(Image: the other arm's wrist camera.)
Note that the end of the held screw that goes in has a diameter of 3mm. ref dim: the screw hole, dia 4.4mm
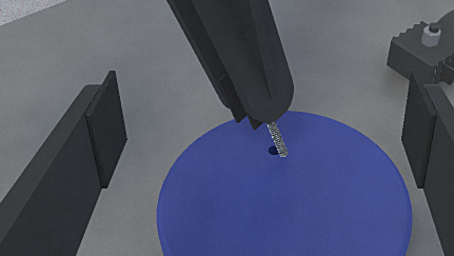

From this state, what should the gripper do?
Tilt the held screw's back end 18° to the right and 8° toward the viewer, pivoting on its leading end. Move the held screw 3.4 mm to the left and 3.1 mm away from the viewer. Then slide it straight in.
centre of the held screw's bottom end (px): (284, 154)
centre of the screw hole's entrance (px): (274, 150)
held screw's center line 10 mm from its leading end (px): (275, 132)
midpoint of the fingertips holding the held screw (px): (264, 109)
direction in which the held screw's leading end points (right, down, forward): [0.30, 0.76, 0.57]
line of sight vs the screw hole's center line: 41°
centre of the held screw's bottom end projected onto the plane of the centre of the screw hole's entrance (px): (284, 157)
